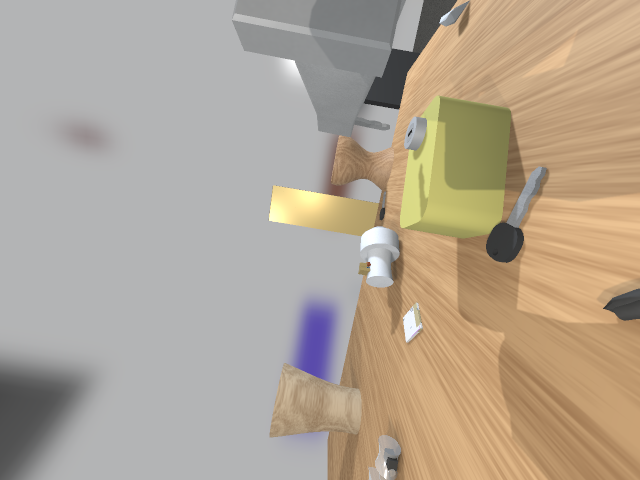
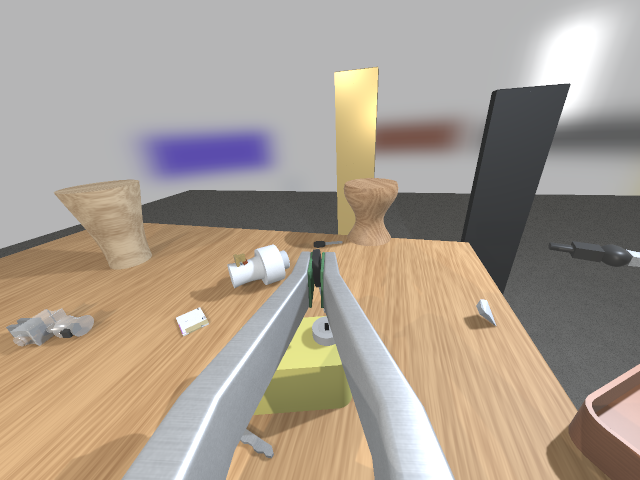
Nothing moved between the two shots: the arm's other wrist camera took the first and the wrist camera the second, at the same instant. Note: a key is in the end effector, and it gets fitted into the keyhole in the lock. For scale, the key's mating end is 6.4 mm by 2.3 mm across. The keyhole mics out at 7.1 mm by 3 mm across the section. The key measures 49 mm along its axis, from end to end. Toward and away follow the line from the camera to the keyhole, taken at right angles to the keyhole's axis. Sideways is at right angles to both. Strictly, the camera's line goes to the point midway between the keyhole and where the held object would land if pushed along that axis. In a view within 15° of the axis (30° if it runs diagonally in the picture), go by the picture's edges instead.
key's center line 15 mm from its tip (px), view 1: [368, 123]
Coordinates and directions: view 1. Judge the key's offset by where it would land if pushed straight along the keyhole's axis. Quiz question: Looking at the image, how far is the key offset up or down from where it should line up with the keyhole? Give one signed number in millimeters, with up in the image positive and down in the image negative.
+1 mm
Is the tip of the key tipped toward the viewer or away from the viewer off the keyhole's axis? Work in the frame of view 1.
away
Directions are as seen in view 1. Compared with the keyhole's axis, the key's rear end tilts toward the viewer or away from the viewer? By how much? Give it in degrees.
12° toward
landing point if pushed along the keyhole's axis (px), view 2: [327, 328]
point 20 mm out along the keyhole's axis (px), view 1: [381, 128]
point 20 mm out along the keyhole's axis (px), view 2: [325, 303]
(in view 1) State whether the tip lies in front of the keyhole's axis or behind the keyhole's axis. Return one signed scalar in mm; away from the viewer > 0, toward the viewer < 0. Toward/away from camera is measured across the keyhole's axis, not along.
-2
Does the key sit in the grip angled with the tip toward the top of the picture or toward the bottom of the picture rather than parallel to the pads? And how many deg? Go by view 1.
6° up
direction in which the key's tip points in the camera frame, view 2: [0.13, 0.80, 0.58]
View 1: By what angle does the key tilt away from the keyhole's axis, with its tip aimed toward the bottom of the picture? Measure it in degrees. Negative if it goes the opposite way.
2
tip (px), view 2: [326, 311]
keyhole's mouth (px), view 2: [326, 326]
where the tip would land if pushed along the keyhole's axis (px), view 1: [411, 131]
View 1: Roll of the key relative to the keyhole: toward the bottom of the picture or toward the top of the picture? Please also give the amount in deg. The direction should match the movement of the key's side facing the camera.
Can't tell exactly from this view: probably between 14° up and 17° down. A closer look or another angle would help.
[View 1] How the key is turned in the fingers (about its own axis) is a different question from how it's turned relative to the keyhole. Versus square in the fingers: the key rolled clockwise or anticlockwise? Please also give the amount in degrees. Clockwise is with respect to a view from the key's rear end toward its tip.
Can't tell exactly from this view: probably between 25° clockwise and 6° anticlockwise. A closer look or another angle would help.
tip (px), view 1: [389, 127]
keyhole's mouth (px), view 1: [410, 133]
